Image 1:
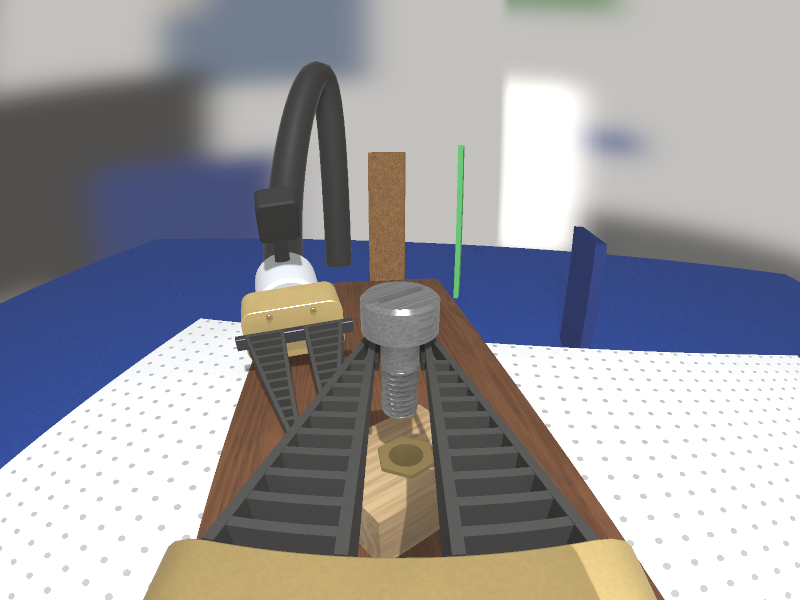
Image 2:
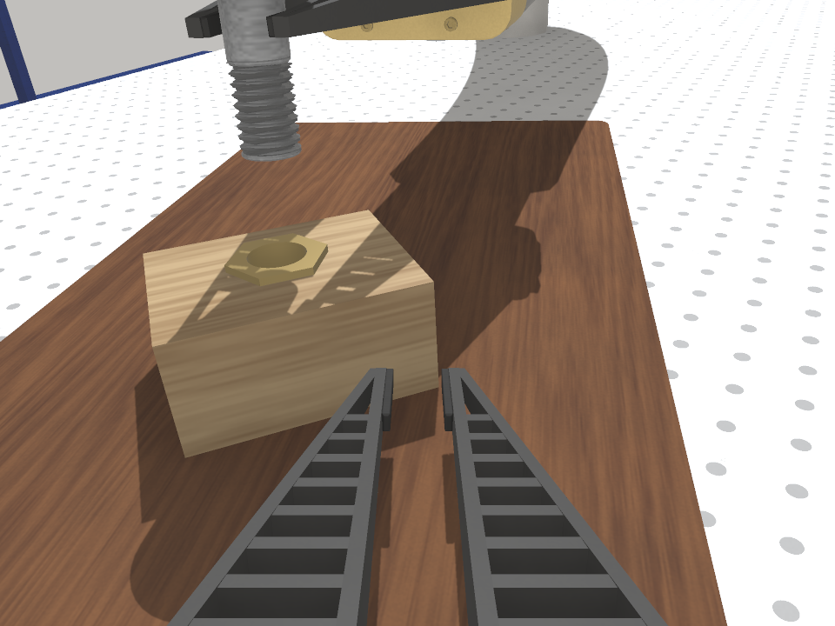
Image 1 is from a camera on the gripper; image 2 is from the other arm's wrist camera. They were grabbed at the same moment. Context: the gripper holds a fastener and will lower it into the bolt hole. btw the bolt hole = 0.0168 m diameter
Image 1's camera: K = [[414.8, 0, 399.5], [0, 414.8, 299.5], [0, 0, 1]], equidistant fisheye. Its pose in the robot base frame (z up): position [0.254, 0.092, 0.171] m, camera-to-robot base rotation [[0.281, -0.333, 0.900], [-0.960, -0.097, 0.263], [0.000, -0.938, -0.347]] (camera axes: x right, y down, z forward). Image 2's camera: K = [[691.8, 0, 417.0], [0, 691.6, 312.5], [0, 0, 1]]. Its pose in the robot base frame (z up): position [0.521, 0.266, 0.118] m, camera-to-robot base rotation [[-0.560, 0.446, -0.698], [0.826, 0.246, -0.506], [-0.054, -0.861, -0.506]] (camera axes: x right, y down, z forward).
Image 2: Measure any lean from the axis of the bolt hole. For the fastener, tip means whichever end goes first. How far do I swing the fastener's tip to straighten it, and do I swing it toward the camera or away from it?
3°, away from the camera

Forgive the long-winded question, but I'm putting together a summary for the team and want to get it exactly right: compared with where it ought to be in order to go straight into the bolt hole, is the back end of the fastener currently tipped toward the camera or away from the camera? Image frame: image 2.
Away

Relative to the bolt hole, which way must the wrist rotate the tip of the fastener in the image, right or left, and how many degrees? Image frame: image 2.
Right, 2 degrees
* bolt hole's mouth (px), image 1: (406, 454)
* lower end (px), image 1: (399, 408)
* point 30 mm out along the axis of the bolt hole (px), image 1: (406, 404)
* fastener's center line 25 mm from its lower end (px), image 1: (399, 360)
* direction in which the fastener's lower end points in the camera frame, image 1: [0.00, 0.92, 0.40]
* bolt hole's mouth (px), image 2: (276, 254)
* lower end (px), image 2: (271, 154)
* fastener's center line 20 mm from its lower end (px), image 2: (261, 73)
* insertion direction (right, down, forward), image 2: [0.05, 0.86, 0.51]
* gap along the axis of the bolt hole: 29 mm
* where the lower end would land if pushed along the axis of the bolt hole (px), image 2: (288, 253)
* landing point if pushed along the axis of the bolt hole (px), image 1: (399, 456)

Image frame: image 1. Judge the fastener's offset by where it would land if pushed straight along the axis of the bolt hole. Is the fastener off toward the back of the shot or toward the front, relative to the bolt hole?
Toward the front
